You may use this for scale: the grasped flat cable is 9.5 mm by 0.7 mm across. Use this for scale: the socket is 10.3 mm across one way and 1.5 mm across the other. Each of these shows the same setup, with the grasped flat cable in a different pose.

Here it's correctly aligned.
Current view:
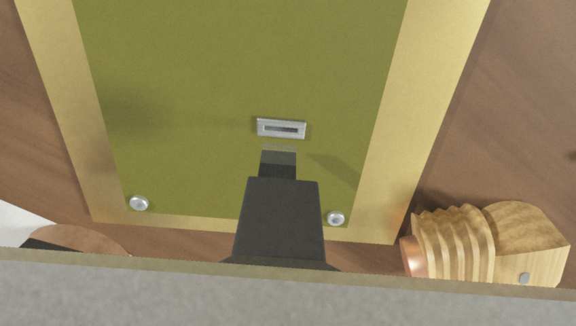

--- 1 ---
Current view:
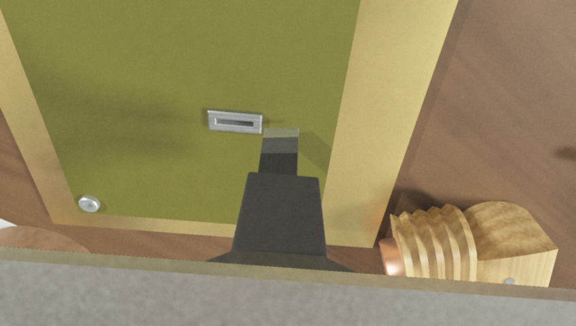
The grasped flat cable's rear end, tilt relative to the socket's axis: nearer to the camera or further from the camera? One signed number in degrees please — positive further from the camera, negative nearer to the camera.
10
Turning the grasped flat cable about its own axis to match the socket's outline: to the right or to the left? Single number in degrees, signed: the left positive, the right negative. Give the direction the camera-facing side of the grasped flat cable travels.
-9
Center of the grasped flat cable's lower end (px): (281, 128)
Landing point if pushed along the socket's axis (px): (281, 126)
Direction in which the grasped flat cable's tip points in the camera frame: [0.05, -0.71, 0.70]

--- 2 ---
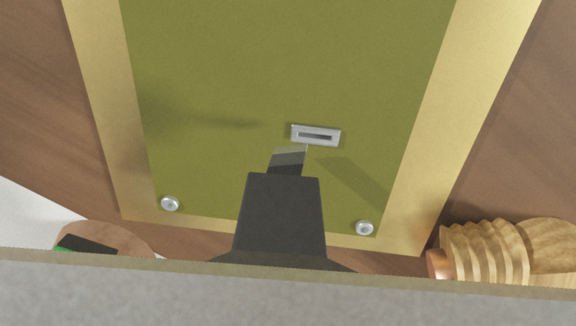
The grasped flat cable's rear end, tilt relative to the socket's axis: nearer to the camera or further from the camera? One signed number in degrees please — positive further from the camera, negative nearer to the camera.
0
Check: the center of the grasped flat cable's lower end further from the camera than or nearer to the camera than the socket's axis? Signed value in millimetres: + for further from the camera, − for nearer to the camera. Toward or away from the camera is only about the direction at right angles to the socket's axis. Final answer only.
-0.5
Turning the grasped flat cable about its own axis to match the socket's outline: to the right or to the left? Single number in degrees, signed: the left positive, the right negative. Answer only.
-17
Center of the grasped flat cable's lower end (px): (291, 146)
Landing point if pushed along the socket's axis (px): (293, 133)
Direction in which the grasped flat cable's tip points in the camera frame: [0.16, -0.55, 0.82]

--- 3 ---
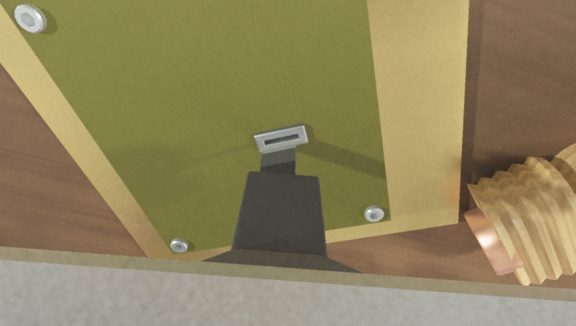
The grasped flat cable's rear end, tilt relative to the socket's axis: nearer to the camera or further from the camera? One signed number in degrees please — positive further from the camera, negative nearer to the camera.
0
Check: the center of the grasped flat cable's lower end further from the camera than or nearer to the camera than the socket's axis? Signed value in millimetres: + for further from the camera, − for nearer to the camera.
0.1
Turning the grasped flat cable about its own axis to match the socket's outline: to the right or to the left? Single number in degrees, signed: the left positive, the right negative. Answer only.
0
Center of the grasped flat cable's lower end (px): (279, 144)
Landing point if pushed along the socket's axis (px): (279, 140)
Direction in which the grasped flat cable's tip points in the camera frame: [0.02, -0.58, 0.82]
